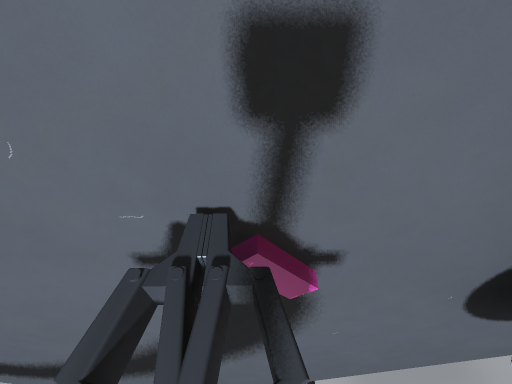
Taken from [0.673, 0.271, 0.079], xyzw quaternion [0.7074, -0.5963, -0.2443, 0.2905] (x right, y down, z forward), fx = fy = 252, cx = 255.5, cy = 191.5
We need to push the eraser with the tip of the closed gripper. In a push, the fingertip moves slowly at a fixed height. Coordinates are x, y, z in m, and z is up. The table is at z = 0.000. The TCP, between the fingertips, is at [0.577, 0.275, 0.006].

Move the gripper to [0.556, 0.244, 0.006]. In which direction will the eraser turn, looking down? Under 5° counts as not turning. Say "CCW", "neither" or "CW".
CW

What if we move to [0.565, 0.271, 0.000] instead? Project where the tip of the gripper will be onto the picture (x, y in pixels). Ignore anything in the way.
[220, 230]
